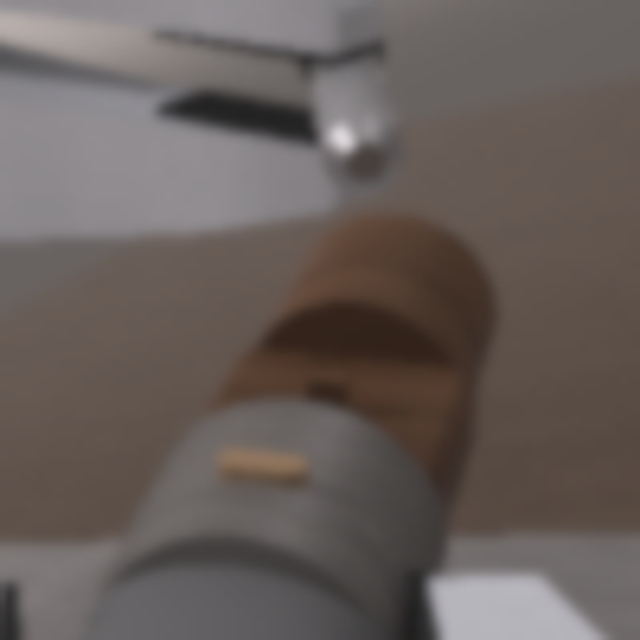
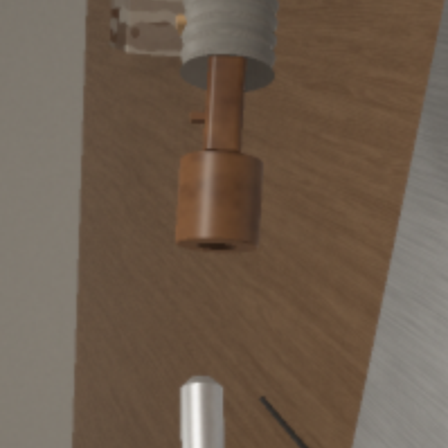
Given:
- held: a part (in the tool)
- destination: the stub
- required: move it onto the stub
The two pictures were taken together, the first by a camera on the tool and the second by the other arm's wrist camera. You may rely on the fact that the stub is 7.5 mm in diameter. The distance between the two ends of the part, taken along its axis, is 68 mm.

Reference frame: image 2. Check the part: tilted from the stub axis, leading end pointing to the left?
Yes

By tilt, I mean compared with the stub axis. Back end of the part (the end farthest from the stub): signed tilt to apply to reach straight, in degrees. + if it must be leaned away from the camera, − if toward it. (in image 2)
15°

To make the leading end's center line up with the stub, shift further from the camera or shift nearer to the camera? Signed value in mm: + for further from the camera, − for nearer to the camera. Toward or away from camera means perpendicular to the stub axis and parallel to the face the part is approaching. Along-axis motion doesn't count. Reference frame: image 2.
-0.7

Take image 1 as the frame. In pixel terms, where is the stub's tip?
[366, 162]

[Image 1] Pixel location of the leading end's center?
[396, 304]

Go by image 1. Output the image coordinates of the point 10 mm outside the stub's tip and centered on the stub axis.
[374, 197]

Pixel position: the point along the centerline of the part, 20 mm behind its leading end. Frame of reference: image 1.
[343, 426]

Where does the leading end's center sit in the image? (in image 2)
[216, 246]

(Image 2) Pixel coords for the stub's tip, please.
[201, 378]

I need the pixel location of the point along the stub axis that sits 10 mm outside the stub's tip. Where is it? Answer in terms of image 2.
[199, 326]

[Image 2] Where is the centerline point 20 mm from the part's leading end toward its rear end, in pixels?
[223, 143]

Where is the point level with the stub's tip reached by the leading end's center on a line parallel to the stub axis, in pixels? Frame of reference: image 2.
[221, 378]

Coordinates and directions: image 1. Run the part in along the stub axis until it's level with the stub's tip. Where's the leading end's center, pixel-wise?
[373, 201]
